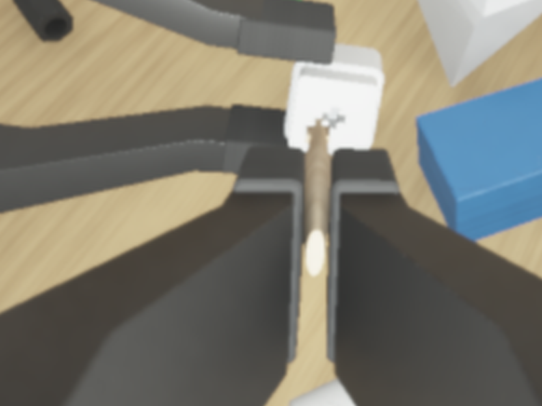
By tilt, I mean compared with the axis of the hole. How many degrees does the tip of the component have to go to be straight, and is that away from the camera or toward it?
10°, toward the camera
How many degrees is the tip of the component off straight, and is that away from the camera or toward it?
10°, away from the camera
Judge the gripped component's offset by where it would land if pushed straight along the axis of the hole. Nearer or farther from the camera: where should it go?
farther
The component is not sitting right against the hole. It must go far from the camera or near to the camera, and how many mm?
Far from the camera, by 4.3 mm.
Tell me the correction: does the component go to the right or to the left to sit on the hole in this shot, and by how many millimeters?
To the right, 3.5 millimeters
